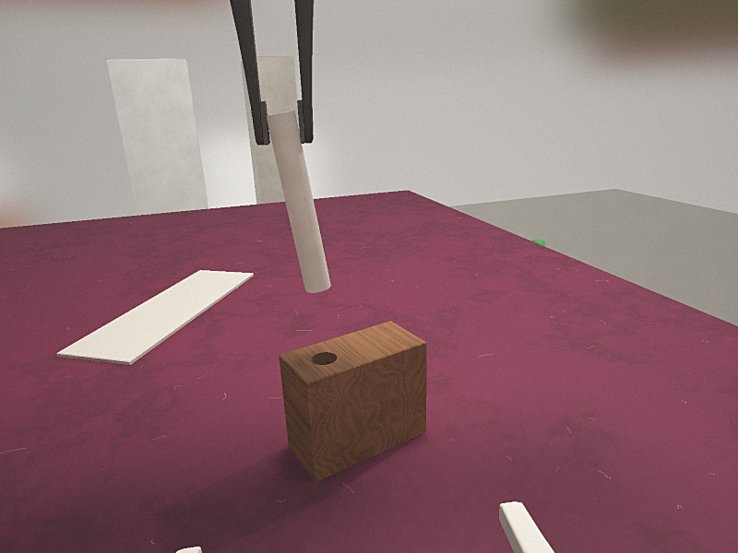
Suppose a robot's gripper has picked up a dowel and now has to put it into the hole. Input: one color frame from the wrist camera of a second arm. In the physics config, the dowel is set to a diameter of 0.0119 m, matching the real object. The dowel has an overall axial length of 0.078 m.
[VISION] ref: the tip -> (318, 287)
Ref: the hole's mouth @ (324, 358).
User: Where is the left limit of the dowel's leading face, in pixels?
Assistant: (305, 290)

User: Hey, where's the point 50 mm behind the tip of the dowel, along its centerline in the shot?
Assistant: (295, 180)

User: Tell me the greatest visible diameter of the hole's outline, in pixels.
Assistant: 26 px

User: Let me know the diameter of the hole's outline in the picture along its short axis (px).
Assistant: 13 px

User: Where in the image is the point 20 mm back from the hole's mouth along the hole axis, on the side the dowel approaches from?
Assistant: (321, 319)

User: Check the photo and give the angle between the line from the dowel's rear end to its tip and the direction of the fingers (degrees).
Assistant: 7°

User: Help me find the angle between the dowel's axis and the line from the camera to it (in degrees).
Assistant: 69°

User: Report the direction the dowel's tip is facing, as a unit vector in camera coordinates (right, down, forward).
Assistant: [0.16, 0.92, 0.36]

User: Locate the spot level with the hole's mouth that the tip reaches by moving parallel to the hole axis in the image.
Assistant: (322, 351)

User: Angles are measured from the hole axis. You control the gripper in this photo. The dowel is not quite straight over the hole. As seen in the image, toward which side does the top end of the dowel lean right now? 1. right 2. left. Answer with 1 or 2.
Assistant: 2

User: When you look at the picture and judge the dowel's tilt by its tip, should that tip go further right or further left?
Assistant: The tip should go further left.

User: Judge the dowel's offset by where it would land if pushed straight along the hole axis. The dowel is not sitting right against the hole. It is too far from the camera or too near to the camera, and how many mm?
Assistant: Too far from the camera, by 7.2 mm.
